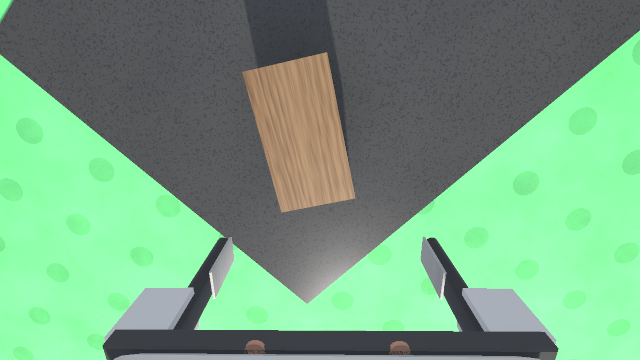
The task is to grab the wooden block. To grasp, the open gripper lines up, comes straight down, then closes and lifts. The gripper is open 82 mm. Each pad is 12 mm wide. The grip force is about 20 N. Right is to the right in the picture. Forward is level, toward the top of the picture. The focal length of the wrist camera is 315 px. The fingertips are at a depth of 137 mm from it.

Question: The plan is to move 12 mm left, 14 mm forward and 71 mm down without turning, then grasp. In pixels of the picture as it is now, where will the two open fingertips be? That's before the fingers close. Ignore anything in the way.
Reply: (244, 170) and (372, 169)

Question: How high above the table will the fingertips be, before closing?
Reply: 51 mm

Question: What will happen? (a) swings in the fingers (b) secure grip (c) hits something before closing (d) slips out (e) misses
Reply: e

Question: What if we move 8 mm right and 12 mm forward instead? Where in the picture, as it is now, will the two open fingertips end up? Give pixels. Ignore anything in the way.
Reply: (249, 222) and (443, 222)
